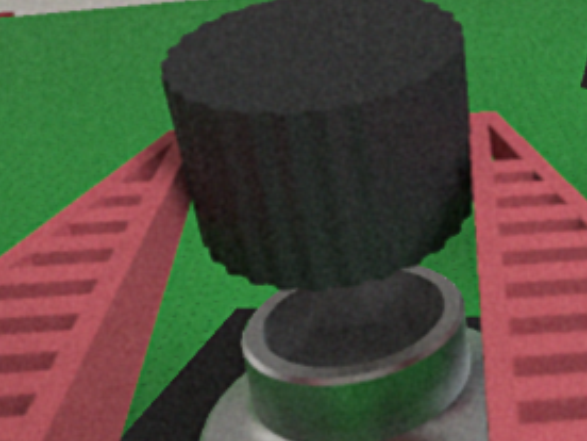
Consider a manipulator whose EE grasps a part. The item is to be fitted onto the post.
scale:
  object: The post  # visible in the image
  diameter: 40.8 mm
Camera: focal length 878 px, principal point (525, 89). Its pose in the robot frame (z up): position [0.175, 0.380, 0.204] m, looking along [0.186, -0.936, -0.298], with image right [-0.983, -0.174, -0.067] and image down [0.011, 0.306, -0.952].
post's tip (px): (354, 313)
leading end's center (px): (341, 202)
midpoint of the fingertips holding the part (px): (337, 134)
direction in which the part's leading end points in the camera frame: [0.04, 0.89, 0.46]
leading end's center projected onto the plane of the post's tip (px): (358, 321)
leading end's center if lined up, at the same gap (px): (338, 196)
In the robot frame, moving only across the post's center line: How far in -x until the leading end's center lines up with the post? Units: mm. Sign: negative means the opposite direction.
-1.6
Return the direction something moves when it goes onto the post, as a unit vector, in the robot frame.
[0.00, 0.00, -1.00]
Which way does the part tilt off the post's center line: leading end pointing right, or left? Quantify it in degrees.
right, 1°
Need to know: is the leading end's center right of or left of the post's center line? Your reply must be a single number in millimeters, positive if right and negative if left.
0.4
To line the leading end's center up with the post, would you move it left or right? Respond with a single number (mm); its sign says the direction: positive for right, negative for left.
-0.4
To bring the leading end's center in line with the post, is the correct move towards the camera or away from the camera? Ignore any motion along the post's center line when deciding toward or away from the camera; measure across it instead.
away
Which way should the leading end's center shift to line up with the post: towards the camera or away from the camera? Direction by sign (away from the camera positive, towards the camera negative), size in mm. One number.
3.0
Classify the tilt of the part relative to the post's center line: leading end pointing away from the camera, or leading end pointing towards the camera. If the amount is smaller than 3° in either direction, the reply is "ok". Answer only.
away
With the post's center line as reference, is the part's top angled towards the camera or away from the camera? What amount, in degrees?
towards, 10°
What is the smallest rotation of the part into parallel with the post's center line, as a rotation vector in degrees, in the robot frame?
[9, 3, 0]
